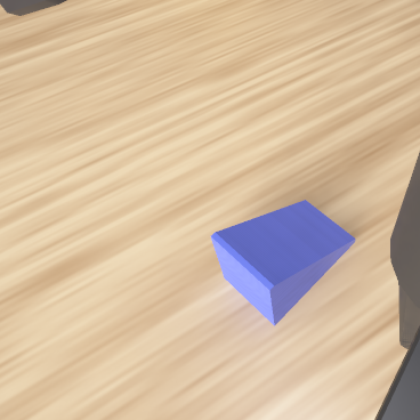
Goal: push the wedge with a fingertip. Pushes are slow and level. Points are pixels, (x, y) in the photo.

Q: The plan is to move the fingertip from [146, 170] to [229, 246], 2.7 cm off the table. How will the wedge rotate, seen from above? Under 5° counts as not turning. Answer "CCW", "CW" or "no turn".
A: CCW
